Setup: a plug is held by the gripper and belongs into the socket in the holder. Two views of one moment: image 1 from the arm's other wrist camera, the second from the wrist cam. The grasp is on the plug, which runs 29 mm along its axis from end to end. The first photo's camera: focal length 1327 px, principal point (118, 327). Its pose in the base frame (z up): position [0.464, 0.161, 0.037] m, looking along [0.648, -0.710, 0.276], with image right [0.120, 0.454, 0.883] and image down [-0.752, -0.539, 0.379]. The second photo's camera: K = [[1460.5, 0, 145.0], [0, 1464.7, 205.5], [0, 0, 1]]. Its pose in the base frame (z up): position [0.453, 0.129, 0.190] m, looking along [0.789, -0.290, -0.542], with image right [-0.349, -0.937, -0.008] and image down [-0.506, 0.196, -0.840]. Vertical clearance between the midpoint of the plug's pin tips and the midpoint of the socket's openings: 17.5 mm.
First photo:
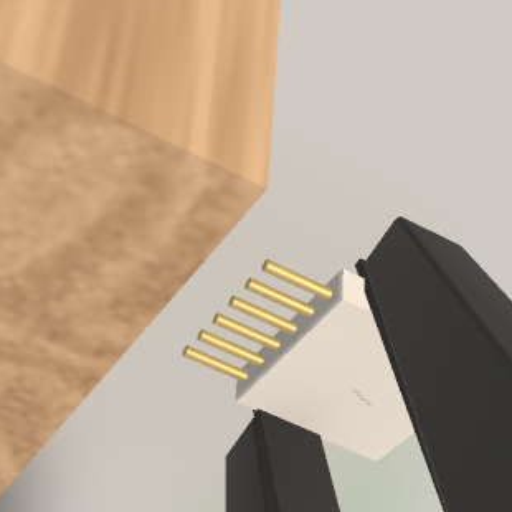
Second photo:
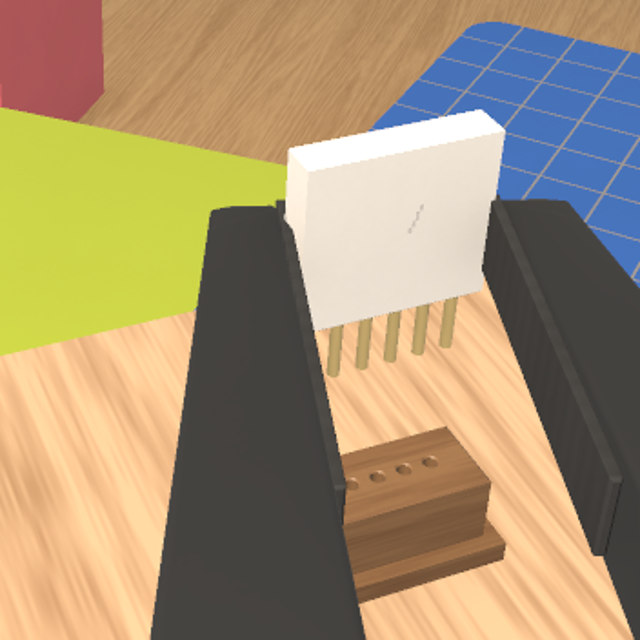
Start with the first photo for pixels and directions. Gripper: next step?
It's lined up and straight, so guide it straight in.
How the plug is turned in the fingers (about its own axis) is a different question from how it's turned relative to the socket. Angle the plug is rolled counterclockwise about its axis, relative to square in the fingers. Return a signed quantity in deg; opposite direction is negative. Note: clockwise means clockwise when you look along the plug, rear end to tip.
18.6
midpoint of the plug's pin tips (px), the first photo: (223, 309)
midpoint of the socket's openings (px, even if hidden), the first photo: (84, 248)
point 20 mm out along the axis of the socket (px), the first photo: (242, 318)
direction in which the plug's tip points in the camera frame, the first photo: [-0.88, -0.38, -0.28]
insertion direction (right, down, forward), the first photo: [-0.88, -0.38, -0.28]
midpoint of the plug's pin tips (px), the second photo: (375, 362)
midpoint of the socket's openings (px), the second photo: (364, 480)
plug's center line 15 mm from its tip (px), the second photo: (386, 250)
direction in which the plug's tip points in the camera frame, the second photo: [0.01, 0.84, 0.54]
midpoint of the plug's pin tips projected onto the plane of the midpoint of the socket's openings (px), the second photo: (364, 479)
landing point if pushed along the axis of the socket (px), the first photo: (84, 247)
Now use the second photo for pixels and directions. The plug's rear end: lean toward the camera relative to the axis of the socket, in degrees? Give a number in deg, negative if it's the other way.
0.0
